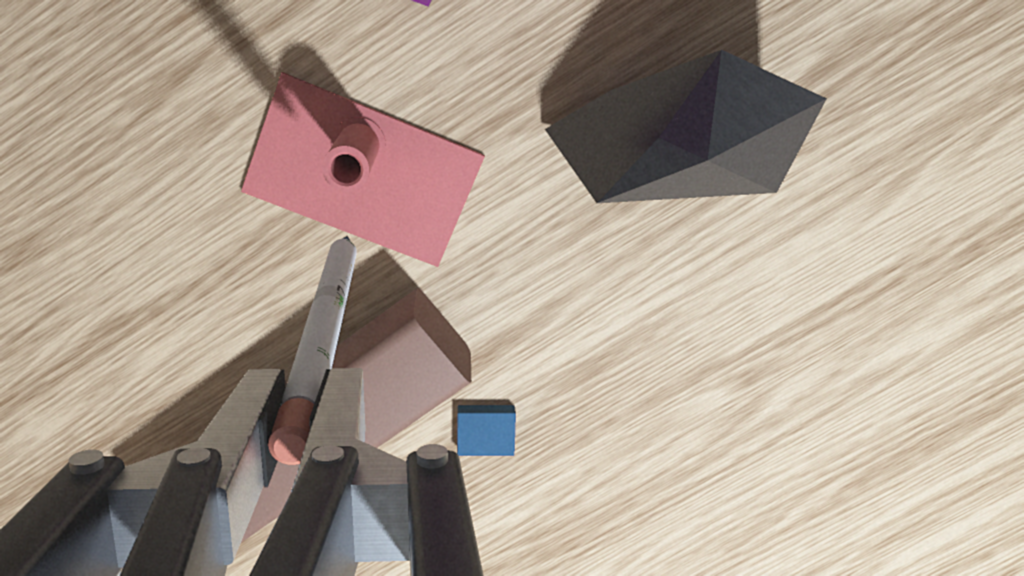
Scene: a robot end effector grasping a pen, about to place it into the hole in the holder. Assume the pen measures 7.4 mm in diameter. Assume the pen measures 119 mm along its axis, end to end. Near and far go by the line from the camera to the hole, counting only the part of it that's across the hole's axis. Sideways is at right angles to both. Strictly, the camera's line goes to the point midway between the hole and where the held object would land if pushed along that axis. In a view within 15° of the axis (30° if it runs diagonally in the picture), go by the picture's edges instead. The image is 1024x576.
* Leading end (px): [347, 236]
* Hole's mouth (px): [345, 169]
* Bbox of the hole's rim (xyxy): [330, 154, 360, 183]
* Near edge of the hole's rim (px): [351, 155]
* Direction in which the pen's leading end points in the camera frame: [-0.09, -0.35, 0.93]

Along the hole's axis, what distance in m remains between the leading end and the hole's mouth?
Hard to tell from nearly end-on: about 0.0000 to 0.0210 m. A side view would help.
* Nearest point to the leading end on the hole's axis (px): [342, 175]
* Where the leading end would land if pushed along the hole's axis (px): [350, 229]

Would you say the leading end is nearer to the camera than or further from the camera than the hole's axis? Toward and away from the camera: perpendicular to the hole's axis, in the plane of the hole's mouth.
Further

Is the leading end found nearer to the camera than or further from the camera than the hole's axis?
Further

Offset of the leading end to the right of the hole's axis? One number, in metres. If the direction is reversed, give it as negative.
+0.0082

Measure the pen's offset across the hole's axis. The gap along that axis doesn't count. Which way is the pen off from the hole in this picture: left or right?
right

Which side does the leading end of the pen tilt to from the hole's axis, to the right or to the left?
Left

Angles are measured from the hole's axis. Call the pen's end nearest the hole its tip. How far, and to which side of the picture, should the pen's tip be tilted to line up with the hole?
2° to the right
